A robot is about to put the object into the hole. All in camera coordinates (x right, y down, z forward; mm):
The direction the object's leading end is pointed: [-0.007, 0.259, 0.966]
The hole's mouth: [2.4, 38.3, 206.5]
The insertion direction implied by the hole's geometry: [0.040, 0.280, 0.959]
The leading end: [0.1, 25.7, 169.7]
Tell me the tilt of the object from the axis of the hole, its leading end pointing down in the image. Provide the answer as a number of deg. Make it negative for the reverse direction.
-1

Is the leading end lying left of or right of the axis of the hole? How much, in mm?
Left, 0.7 mm

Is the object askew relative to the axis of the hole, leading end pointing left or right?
Left

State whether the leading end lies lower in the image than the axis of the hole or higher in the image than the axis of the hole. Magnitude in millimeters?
Higher, 1.8 mm
